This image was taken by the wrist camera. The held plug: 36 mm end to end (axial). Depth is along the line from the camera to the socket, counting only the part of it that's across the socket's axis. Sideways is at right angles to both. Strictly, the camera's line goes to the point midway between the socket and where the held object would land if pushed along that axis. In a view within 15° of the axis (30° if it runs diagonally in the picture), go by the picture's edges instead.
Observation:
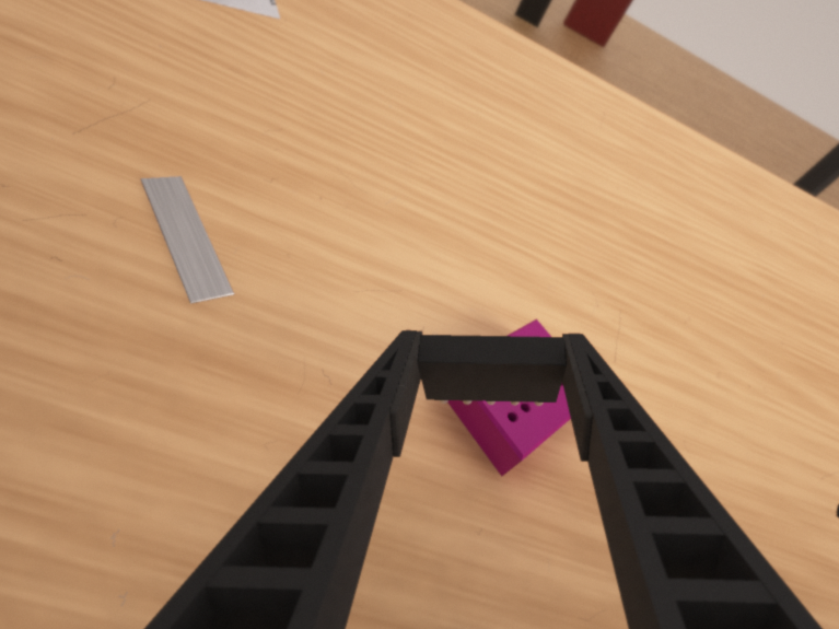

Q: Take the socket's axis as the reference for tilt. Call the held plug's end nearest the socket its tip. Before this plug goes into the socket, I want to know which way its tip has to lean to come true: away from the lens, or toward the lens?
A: Toward the lens
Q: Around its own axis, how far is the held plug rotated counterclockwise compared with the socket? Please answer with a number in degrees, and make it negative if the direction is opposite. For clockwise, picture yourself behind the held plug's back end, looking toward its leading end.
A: -42
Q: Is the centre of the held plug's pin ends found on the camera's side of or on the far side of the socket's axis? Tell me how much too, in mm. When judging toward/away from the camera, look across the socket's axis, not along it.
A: 32.4 mm to the camera's side
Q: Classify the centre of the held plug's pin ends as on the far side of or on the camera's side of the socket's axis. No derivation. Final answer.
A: Camera's side
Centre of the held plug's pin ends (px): (491, 400)
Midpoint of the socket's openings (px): (537, 397)
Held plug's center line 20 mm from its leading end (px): (491, 374)
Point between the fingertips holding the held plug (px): (491, 350)
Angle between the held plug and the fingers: 58°
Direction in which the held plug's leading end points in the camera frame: [0.01, 0.59, 0.81]
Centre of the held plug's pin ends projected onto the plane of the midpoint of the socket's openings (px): (469, 423)
